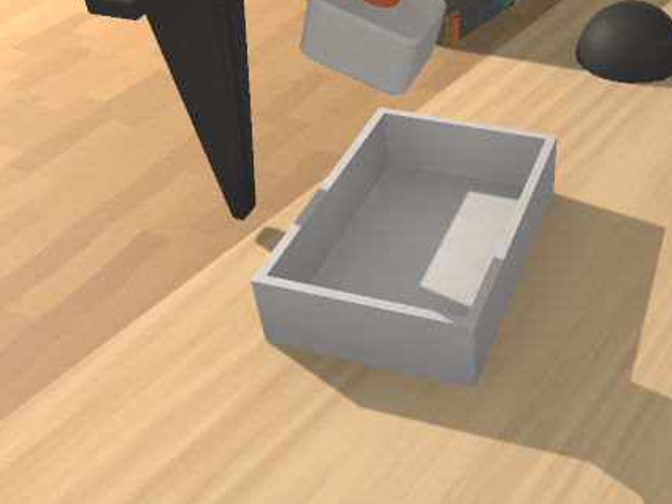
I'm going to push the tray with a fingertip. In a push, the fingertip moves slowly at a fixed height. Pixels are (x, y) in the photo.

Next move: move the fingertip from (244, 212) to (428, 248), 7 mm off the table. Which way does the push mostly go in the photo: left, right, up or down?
right

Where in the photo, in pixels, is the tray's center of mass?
(422, 240)

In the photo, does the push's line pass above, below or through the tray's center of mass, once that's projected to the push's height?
Through it

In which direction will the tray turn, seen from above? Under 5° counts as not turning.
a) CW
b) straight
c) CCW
b
